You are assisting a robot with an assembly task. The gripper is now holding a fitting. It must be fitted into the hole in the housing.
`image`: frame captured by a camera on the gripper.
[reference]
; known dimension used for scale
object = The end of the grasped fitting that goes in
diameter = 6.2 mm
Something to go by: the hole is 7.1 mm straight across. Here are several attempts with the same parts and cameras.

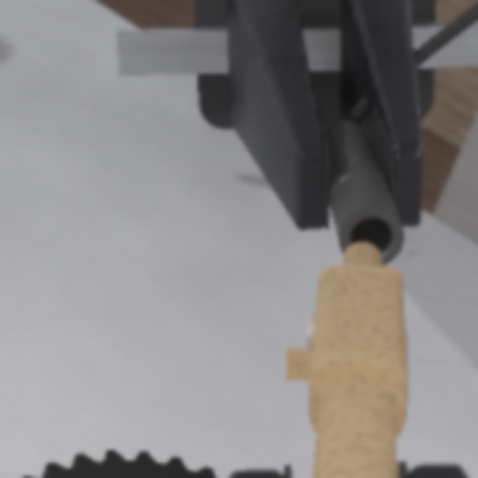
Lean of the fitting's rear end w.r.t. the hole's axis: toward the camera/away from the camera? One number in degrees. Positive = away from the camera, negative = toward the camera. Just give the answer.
-3

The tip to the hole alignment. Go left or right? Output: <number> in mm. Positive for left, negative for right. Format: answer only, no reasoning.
-2.4

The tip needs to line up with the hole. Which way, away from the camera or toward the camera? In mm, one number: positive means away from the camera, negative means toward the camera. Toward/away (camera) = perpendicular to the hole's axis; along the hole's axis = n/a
0.8

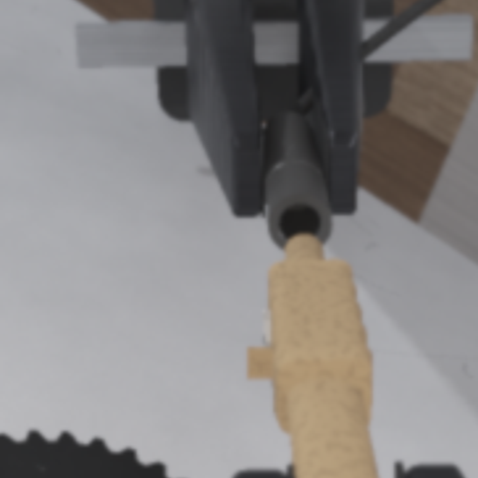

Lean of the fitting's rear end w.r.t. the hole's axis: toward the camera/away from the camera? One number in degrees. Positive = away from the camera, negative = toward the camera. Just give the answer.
0

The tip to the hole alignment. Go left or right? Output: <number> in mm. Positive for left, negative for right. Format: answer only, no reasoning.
0.0

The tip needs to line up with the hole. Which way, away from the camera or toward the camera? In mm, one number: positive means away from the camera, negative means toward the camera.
0.0
